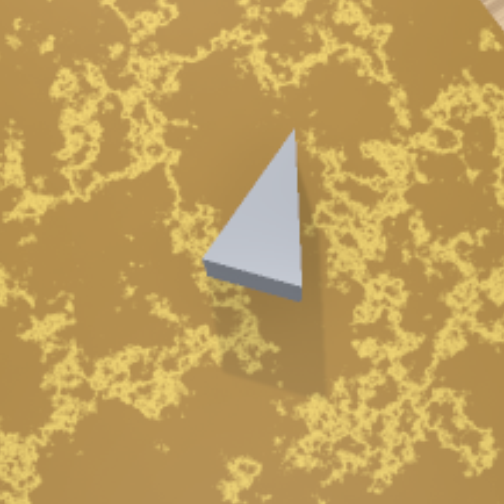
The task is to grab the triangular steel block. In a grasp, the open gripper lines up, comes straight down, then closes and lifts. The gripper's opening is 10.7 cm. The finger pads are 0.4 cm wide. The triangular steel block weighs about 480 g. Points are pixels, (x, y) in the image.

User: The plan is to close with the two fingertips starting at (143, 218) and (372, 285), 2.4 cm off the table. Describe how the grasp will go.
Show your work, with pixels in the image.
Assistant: Way in: clear.
The fingers overlap it by 1.6 cm from their tips.
Width at the pads: 3.8 cm
Once gripped, the pads press on it about 20° from head-on.
Weight: about 480 g
Center of mass: (267, 233), 1.0 cm horizontally from the middle of where it's gripped
The pads can hold that.
Answer: It's held firmly, and lifts cleanly.
